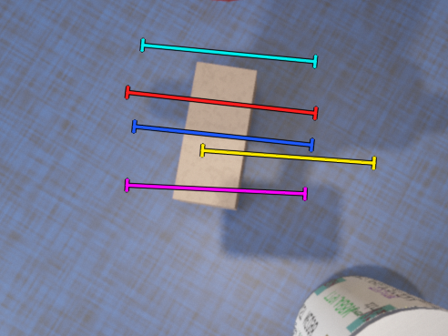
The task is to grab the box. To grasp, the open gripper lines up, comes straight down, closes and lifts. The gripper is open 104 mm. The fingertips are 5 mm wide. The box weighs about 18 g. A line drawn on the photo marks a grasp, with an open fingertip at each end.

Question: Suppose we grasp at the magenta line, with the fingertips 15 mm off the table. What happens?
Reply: It's held firmly, and lifts cleanly.
